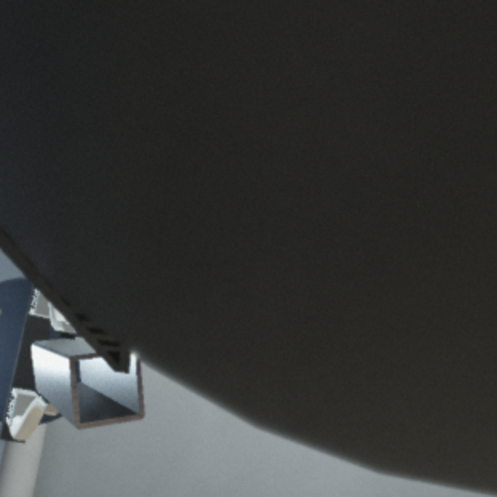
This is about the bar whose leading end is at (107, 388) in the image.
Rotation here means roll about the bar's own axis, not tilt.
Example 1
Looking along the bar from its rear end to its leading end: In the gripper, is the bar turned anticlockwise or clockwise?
clockwise

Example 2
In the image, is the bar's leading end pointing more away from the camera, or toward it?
toward

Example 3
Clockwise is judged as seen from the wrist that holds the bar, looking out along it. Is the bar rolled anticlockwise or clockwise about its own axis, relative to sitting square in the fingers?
clockwise

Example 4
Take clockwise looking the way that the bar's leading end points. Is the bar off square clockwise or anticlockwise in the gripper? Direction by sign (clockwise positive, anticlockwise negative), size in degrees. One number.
+18
